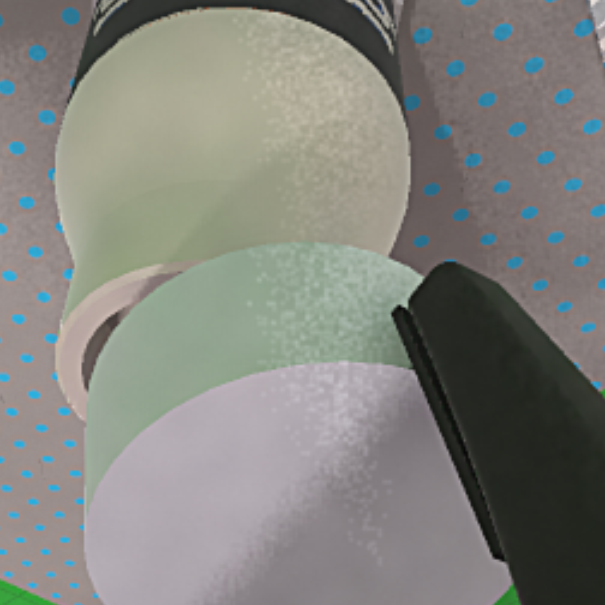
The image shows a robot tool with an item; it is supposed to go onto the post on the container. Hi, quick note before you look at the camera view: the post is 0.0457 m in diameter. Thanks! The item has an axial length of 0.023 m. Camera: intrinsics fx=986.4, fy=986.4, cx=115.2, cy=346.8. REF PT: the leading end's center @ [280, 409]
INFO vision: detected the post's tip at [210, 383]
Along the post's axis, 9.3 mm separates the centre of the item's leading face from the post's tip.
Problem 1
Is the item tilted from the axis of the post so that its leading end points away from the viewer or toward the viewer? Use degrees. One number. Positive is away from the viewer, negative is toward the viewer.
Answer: 11

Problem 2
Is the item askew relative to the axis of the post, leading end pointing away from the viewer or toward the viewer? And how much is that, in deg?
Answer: away, 11 deg

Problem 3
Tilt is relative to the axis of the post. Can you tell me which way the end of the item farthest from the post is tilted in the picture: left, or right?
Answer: Right

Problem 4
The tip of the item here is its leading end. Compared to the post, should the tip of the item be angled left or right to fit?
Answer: Right.

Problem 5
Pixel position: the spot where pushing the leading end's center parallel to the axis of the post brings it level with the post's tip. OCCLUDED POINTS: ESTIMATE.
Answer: [281, 357]

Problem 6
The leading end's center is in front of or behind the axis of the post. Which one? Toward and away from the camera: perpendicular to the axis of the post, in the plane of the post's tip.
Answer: in front

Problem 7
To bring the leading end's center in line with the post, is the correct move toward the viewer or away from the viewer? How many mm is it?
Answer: away, 6.5 mm

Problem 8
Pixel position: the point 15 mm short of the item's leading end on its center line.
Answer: [298, 490]

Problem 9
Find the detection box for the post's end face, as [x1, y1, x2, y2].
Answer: [60, 270, 367, 474]

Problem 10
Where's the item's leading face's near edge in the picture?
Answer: [288, 241]

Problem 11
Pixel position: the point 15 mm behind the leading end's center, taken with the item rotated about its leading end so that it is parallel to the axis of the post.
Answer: [278, 504]

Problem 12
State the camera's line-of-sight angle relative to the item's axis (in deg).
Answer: 41 deg

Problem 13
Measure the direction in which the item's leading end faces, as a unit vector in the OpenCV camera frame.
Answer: [-0.01, -0.59, 0.81]
